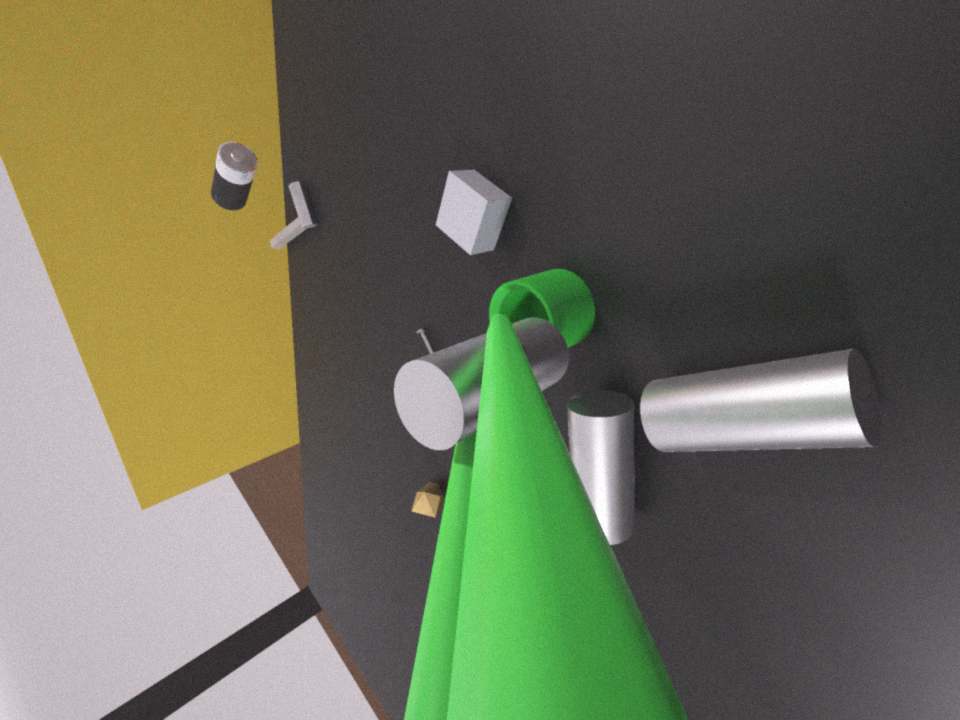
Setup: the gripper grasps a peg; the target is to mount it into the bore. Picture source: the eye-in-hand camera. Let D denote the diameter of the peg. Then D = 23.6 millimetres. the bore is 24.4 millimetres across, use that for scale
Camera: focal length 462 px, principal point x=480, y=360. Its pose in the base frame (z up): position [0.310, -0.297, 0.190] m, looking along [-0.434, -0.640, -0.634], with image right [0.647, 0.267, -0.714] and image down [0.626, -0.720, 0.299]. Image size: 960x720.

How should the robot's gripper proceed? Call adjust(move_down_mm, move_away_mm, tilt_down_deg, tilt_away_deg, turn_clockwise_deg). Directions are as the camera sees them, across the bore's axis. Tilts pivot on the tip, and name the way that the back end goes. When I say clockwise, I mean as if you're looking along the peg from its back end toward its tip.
adjust(-11.6, 9.7, 0, 9, 0)
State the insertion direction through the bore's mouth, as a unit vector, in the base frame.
[0.00, 0.00, -1.00]
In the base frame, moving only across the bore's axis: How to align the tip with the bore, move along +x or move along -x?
-x
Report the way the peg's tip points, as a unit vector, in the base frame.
[-0.10, -0.13, -0.99]
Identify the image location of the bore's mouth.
x=519, y=323
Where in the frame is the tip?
x=536, y=352
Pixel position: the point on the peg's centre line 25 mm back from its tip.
x=493, y=373
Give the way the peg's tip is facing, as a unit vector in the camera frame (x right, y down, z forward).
[0.61, -0.26, 0.75]
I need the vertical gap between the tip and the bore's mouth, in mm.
7.5
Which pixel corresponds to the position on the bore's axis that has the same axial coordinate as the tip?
x=505, y=328
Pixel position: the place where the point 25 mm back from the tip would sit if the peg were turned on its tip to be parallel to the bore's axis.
x=484, y=376
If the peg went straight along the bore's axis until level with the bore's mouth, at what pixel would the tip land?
x=550, y=346
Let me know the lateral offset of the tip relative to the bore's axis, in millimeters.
15.1
